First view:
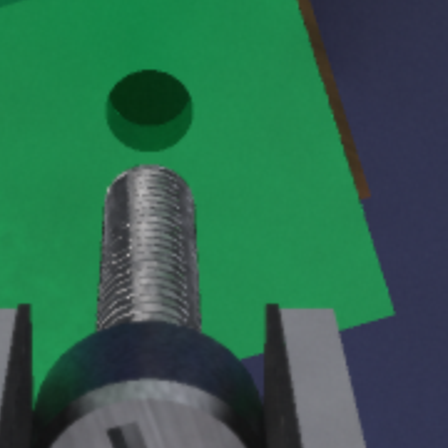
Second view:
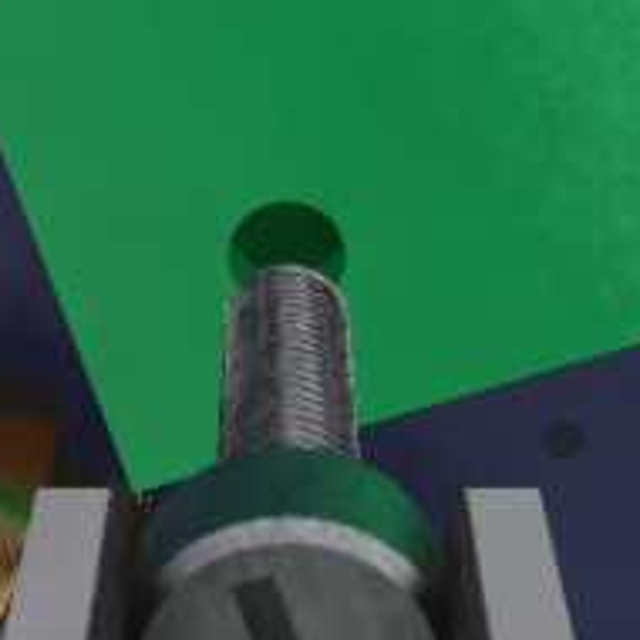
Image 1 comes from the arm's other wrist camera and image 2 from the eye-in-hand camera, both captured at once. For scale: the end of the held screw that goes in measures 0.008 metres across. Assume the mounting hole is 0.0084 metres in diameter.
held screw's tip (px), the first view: [149, 203]
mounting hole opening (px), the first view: [149, 111]
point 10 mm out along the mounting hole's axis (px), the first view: [149, 151]
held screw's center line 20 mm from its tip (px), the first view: [148, 320]
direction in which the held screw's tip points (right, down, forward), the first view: [0.00, -0.30, 0.95]
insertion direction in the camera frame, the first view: [0.00, -0.29, 0.96]
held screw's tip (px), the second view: [286, 319]
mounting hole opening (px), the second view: [286, 256]
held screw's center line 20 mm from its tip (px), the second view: [287, 463]
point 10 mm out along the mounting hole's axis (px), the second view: [286, 313]
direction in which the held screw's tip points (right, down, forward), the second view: [0.00, -0.27, 0.96]
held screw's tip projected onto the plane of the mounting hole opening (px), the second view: [287, 226]
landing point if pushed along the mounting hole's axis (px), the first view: [149, 133]

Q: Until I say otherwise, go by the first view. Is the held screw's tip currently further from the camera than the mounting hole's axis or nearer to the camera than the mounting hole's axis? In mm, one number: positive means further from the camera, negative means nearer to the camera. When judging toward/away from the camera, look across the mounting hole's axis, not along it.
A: +2

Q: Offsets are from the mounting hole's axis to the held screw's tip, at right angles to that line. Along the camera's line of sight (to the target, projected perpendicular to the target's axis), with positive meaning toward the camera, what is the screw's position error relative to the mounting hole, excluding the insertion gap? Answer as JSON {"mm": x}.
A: {"mm": -2}
